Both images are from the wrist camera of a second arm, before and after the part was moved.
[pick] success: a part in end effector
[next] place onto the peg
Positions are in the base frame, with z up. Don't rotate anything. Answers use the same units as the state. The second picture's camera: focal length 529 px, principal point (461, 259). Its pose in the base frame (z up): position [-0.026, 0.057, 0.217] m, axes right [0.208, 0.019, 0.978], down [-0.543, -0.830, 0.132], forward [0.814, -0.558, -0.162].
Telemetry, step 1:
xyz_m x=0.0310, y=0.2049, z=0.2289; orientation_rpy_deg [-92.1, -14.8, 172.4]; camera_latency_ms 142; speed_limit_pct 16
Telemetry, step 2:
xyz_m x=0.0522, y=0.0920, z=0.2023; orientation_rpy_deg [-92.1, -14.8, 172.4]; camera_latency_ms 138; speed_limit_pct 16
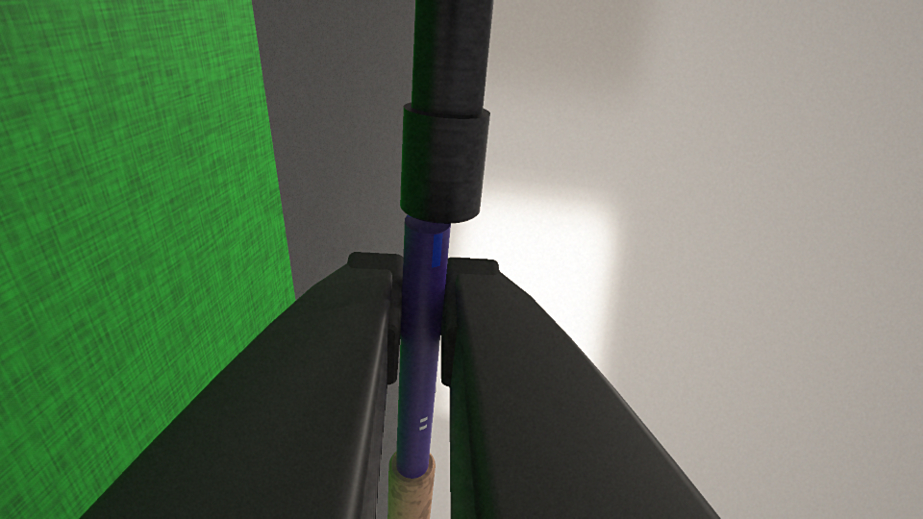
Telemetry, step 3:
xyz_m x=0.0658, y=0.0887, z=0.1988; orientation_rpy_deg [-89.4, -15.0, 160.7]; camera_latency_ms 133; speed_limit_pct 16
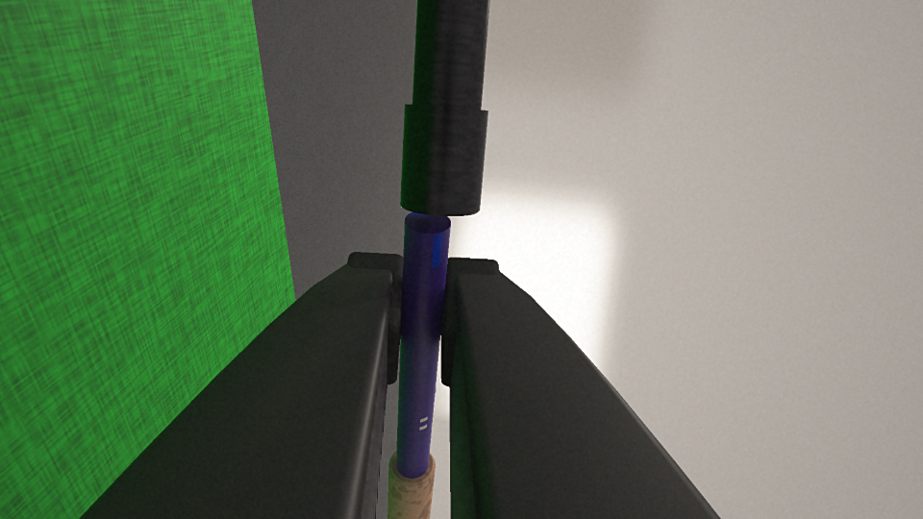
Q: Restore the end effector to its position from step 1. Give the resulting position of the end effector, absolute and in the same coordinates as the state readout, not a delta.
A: x=0.0310, y=0.2049, z=0.2289
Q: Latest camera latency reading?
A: 133 ms
